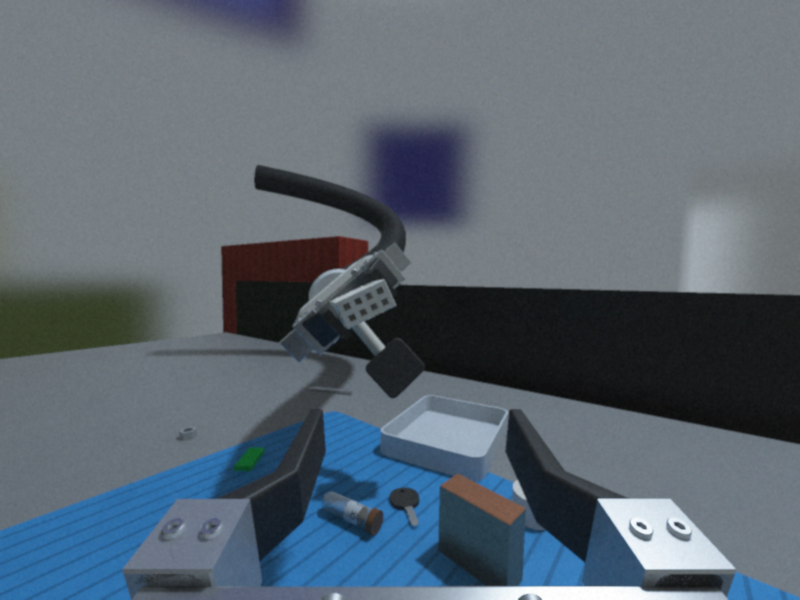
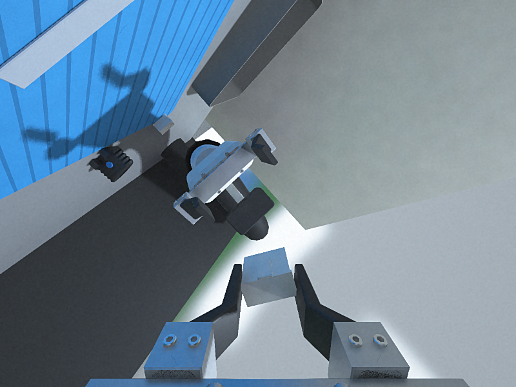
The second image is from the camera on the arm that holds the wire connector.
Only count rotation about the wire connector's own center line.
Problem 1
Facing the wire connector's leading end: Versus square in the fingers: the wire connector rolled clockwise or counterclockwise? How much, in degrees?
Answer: 16° clockwise
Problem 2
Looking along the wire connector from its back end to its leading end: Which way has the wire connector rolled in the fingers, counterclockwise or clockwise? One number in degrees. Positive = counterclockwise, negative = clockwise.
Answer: 16
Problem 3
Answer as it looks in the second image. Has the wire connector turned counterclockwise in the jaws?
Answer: yes
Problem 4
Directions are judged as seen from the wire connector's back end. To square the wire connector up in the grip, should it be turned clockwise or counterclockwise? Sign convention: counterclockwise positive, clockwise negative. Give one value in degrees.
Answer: -16
